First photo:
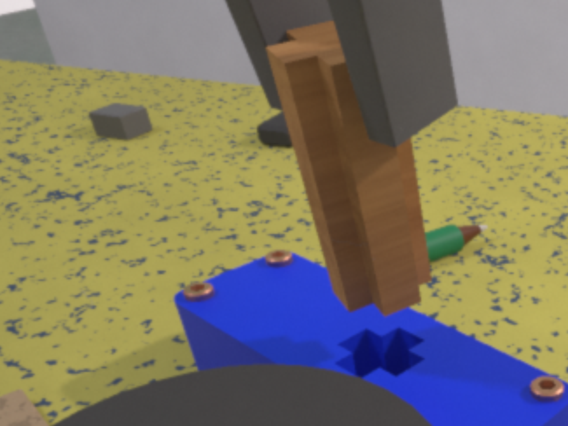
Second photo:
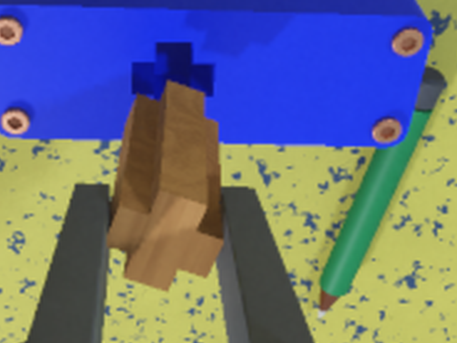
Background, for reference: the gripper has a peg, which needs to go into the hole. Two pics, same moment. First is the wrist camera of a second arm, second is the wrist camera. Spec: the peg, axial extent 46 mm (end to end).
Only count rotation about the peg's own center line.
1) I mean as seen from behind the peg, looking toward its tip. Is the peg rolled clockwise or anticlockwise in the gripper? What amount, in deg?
18° clockwise
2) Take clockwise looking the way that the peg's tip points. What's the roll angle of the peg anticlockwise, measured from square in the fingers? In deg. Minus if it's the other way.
-18
